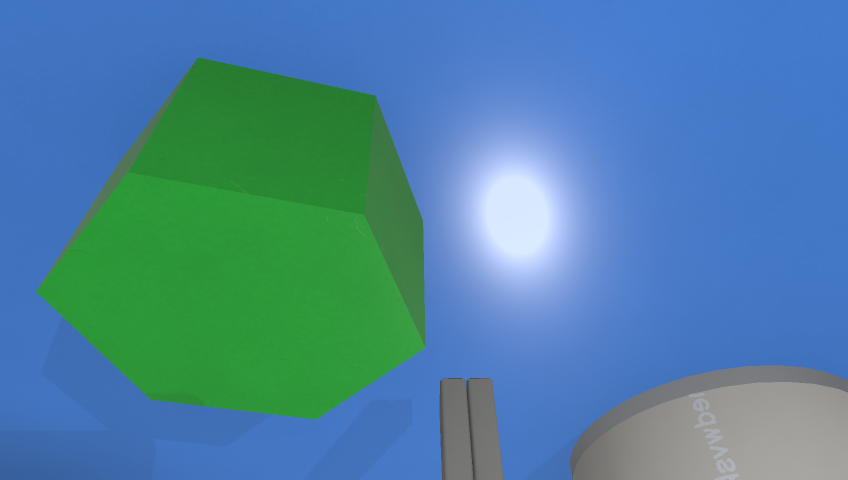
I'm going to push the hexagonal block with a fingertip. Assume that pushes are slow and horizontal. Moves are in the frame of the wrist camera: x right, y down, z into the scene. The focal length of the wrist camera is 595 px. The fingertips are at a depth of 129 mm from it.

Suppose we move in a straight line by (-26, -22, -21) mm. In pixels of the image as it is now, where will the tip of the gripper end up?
(329, 298)

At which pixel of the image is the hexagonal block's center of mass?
(261, 250)

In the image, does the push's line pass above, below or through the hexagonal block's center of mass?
Through it

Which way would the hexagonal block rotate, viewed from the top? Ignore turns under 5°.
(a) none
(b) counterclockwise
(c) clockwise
a
